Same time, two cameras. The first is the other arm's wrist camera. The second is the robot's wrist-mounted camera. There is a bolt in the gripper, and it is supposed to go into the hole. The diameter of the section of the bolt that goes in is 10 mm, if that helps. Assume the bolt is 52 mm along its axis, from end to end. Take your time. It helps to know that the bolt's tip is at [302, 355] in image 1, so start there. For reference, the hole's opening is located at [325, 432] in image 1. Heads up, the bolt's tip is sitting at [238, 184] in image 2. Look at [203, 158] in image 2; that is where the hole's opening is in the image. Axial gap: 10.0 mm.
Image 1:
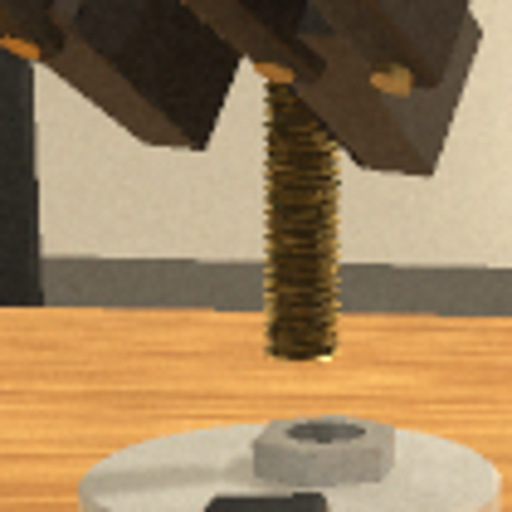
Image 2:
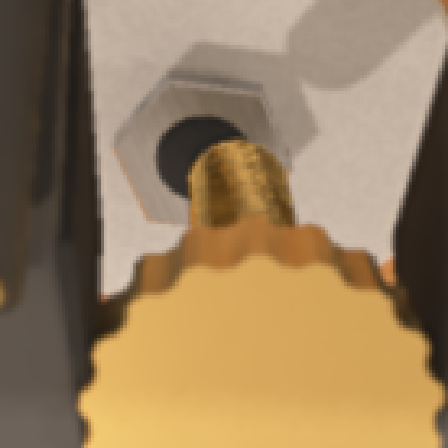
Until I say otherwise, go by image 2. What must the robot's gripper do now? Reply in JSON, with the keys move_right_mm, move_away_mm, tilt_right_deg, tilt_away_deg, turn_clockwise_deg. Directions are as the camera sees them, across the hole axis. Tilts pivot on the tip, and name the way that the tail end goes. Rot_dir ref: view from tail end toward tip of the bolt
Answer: {"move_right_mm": -3.2, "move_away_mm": -0.1, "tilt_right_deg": 1, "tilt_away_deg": 0, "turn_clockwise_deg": 0}
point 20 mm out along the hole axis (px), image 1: [323, 282]
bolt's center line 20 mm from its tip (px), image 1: [302, 204]
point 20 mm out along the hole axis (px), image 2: [208, 218]
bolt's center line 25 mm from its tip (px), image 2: [248, 273]
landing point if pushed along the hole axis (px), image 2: [234, 156]
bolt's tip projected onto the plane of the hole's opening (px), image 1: [302, 429]
